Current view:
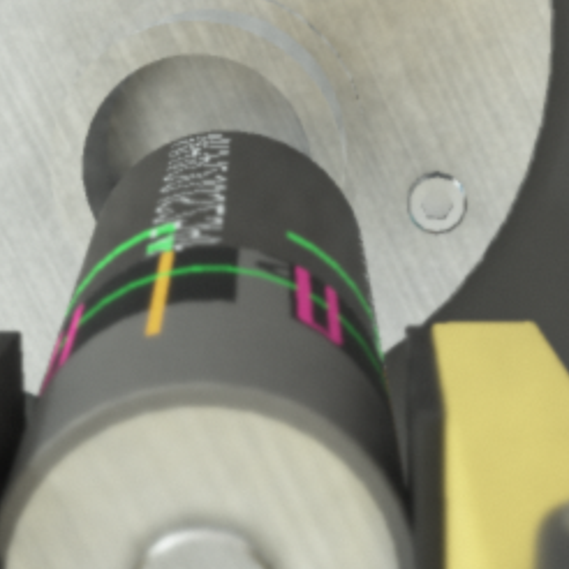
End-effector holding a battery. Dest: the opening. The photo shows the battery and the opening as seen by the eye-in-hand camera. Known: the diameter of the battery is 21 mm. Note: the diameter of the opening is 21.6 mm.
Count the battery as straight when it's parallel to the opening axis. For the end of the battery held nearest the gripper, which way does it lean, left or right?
right

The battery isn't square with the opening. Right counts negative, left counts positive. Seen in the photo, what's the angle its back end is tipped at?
-2°

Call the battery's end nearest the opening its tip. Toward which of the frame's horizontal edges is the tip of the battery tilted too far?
Toward the top edge

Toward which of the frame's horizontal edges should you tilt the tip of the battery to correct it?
Toward the bottom edge

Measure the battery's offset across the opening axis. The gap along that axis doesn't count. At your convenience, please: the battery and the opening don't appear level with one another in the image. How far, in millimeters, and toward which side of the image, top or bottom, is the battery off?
Toward the bottom, 2.5 mm

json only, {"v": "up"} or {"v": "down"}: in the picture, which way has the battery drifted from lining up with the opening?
{"v": "down"}
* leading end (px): (228, 266)
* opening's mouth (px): (197, 170)
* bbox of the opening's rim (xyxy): [82, 53, 311, 283]
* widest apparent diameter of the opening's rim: 232 px
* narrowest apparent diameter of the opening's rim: 226 px
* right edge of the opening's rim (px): (312, 169)
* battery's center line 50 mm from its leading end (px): (213, 467)
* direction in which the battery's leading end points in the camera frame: [-0.06, -0.32, 0.95]
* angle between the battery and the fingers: 5 deg

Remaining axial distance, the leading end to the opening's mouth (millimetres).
Hard to tell when looking along the axis: roughly 37 to 60 mm. A side view would help.
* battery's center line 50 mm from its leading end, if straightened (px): (178, 403)
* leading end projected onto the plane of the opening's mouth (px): (253, 196)
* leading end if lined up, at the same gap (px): (159, 233)
